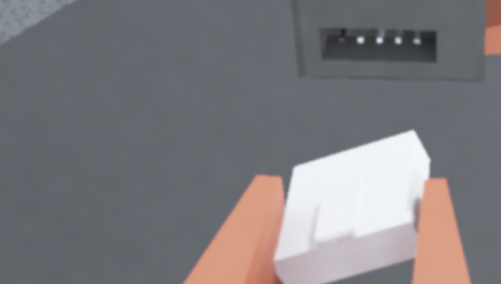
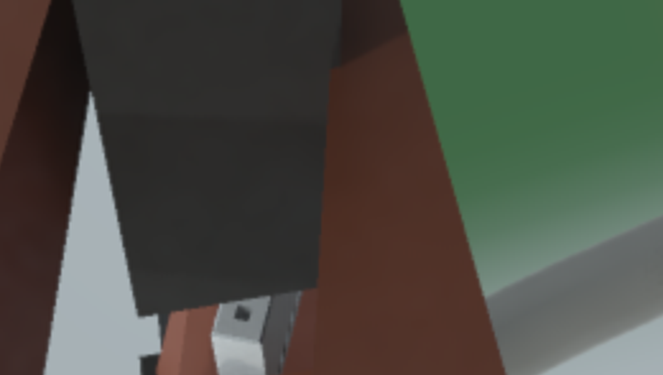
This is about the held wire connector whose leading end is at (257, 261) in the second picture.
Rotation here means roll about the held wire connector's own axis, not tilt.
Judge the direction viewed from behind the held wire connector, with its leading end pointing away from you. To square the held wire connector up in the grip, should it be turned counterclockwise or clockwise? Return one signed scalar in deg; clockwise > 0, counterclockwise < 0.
22
